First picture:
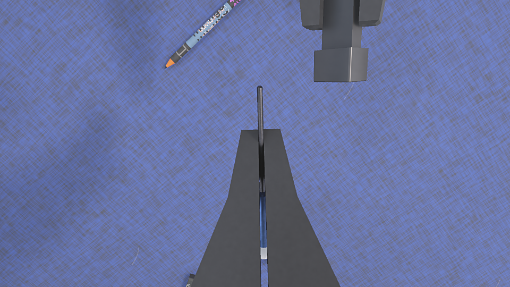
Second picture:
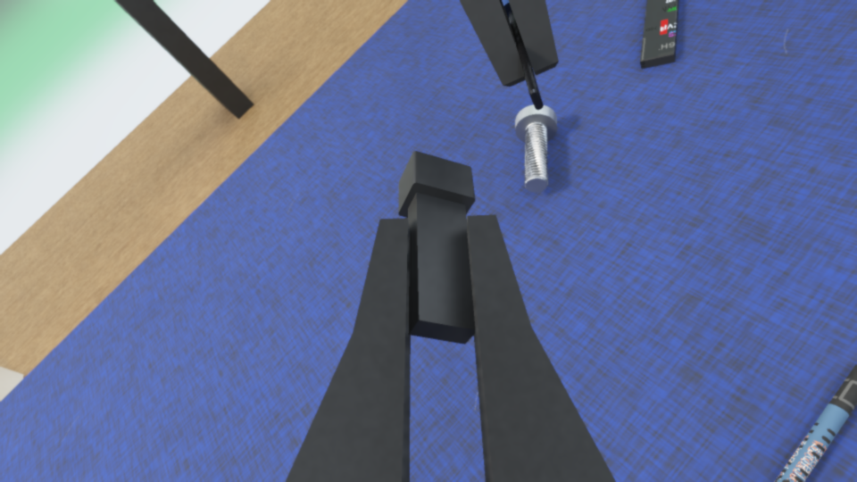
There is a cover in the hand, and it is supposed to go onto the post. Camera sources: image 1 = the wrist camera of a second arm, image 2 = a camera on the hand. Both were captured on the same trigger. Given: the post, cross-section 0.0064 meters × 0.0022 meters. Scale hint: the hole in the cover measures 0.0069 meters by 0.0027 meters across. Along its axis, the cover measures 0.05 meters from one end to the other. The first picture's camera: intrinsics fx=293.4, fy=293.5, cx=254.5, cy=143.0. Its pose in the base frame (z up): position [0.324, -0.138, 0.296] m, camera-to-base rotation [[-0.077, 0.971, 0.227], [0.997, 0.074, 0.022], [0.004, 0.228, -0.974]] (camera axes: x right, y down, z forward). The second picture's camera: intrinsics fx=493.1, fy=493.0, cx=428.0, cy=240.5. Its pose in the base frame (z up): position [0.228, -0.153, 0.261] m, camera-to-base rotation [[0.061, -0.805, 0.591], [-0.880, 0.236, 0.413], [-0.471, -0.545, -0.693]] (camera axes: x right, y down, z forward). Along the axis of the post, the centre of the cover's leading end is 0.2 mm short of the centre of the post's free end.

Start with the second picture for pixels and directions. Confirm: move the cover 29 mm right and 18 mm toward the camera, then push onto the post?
No. Roll the cover 41° clockwise, as seen from its back end. Then make that move, and push it straight on.

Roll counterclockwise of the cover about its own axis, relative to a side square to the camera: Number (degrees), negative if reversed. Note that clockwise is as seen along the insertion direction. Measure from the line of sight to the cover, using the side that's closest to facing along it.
-24

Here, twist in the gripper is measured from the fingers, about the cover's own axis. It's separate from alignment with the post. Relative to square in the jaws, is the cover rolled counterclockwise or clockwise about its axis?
Clockwise
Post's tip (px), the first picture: [259, 85]
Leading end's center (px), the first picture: [339, 81]
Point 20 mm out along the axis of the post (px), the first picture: [258, 29]
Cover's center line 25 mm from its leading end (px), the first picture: [342, 15]
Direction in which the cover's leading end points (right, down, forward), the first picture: [0.03, 0.97, 0.24]
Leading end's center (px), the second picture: [434, 174]
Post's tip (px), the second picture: [536, 101]
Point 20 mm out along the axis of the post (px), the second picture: [551, 153]
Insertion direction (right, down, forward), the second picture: [-0.02, -0.76, 0.65]
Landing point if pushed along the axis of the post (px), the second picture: [434, 174]
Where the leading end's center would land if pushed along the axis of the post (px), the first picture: [339, 82]
